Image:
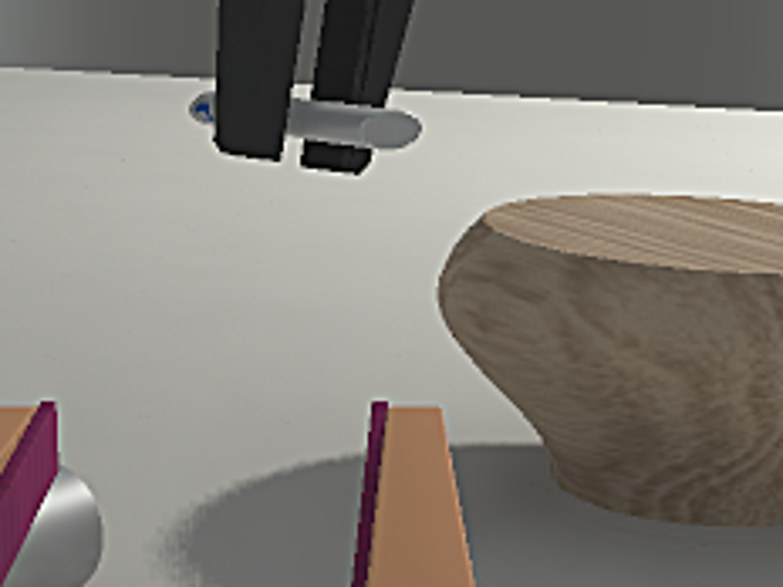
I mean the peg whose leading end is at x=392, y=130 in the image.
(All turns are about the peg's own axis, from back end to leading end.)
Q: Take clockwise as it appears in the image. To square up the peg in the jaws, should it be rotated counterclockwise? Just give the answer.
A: No
